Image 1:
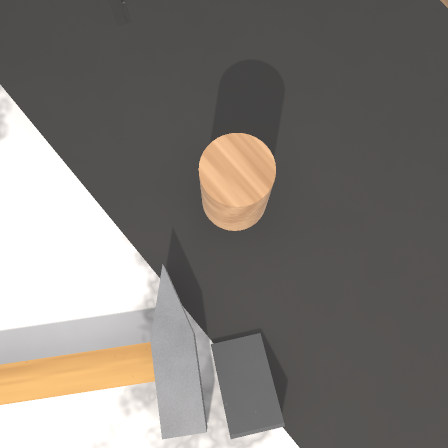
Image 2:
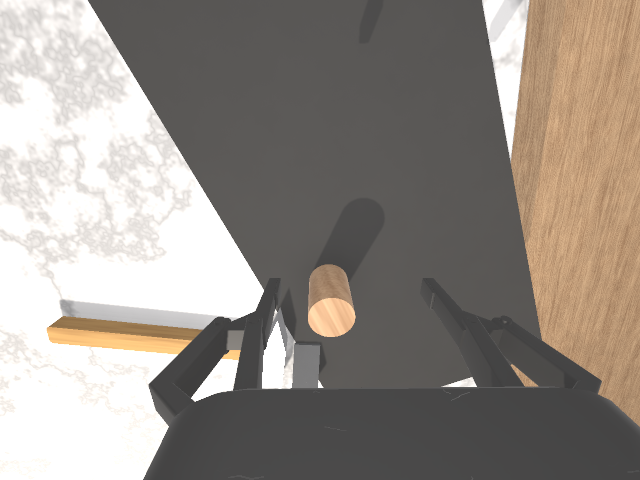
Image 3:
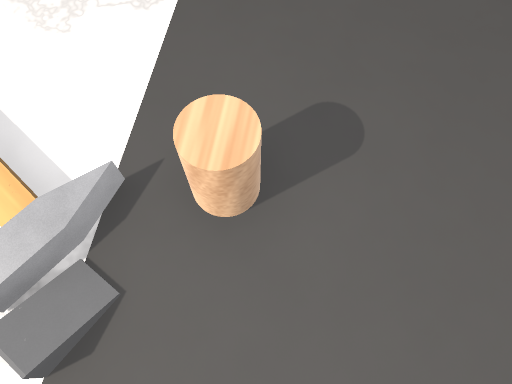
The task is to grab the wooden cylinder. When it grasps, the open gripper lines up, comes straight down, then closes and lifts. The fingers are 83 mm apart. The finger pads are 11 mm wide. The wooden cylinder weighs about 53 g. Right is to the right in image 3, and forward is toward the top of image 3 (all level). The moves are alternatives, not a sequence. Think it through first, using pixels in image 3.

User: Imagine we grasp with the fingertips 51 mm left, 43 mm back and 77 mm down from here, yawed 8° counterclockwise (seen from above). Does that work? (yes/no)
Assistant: Open fingertips: (141, 103) and (280, 165)
Their height above the table: 46 mm
Way in: clear.
The fingers overlap it by 18 mm from their tips.
Width at the pads: 41 mm
Once gripped, the pads press on it head-on.
Weight: about 53 g
Center of mass: (222, 161), 5 mm horizontally from the middle of where it's gripped
The pads can hold that.
Answer: yes

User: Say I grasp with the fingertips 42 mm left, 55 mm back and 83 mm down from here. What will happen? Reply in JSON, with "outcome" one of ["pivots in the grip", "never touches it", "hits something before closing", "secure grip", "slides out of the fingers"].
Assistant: Open fingertips: (166, 120) and (293, 201)
Their height above the table: 39 mm
Way in: clear.
The fingers overlap it by 24 mm from their tips.
Width at the pads: 41 mm
Once gripped, the pads press on it head-on.
Weight: about 53 g
Center of mass: (222, 161), 0 mm horizontally from the middle of where it's gripped
The pads can hold that.
Answer: {"outcome": "secure grip"}
